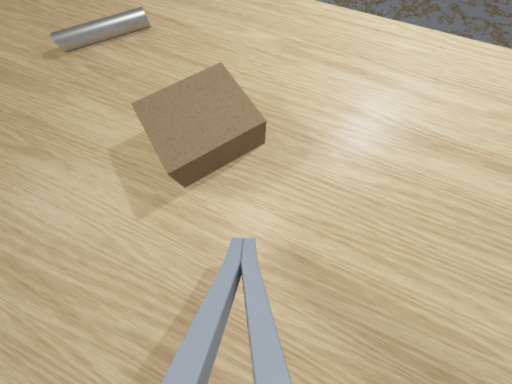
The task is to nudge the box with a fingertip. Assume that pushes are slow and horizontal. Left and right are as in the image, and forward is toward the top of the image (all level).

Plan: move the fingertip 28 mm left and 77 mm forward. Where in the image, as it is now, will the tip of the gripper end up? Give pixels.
(211, 147)

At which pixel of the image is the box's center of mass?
(203, 124)

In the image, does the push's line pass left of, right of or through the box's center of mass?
Through it

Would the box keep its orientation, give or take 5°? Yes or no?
Yes

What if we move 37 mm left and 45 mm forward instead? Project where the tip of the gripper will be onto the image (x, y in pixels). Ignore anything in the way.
(196, 184)
